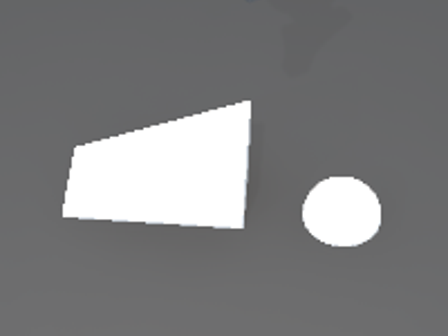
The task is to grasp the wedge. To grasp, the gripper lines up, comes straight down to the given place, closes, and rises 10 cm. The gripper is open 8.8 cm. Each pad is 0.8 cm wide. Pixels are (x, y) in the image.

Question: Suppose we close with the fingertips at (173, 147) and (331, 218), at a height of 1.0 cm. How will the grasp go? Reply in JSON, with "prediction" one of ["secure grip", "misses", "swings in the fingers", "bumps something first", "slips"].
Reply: {"prediction": "bumps something first"}
